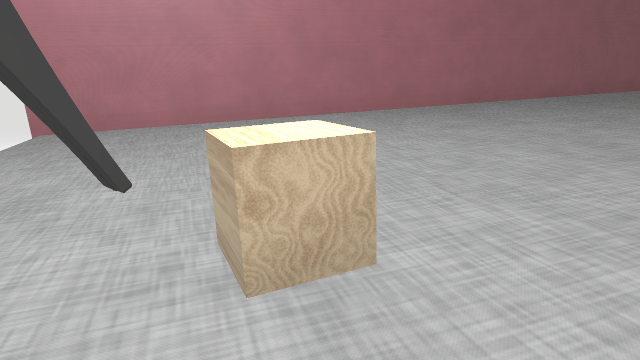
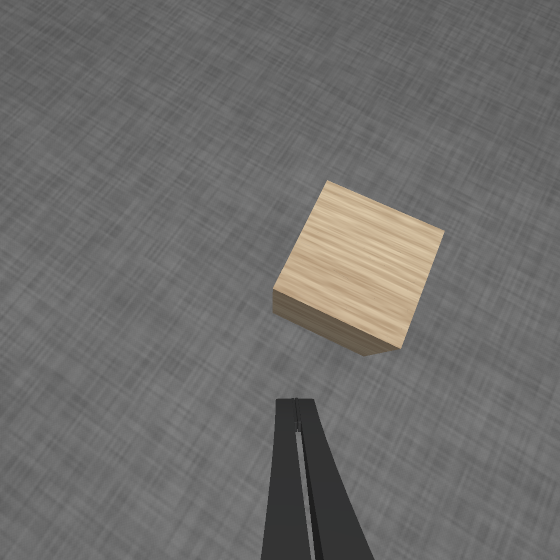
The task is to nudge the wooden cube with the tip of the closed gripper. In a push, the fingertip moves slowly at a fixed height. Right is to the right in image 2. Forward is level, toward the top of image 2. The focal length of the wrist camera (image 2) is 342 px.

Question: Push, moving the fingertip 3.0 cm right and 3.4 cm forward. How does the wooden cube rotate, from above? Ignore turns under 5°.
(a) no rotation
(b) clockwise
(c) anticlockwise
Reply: c
